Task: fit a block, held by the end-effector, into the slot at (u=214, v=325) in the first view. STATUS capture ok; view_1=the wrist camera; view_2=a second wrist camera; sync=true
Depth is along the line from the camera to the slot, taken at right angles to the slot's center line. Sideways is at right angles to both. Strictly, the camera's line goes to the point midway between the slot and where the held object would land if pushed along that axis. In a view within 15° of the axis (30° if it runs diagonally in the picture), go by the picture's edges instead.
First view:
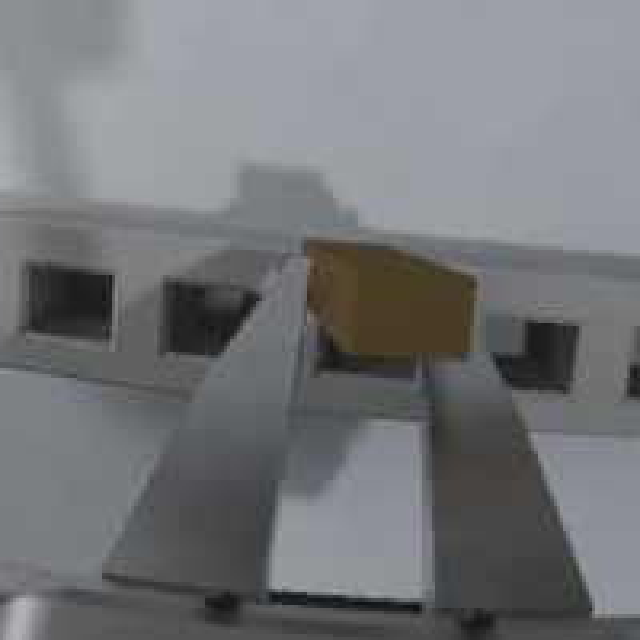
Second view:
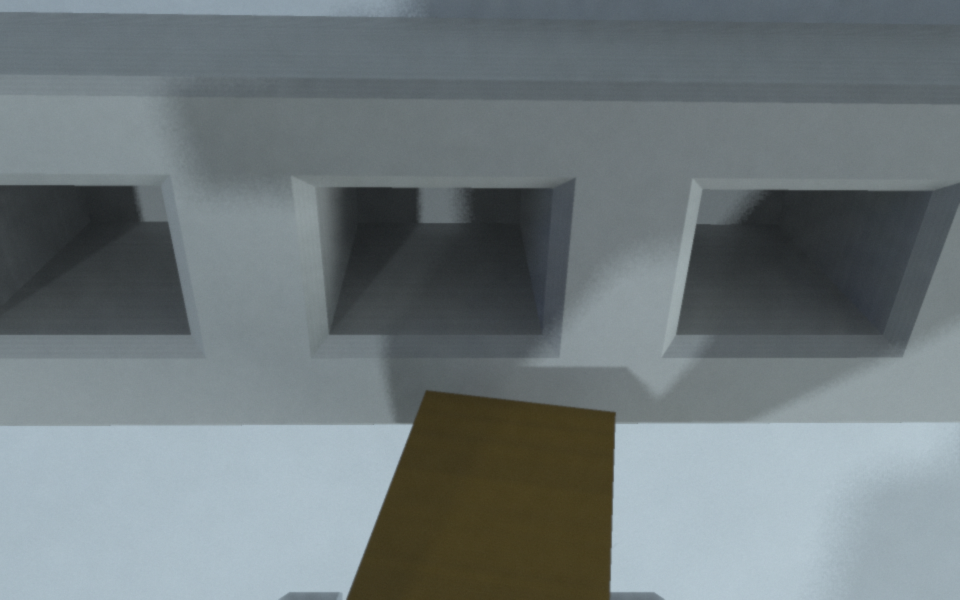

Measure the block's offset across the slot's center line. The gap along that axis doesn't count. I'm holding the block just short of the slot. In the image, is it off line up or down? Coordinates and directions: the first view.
up
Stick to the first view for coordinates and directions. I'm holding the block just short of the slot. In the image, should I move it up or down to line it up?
down
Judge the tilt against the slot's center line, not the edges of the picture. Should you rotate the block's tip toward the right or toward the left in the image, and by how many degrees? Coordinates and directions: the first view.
Toward the right, 12°
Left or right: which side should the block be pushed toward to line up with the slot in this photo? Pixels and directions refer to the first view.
left
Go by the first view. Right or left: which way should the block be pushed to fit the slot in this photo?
It should be pushed to the left.
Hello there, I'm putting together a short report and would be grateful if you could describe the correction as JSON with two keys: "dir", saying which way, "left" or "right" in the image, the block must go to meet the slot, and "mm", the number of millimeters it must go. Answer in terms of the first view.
{"dir": "left", "mm": 34.3}
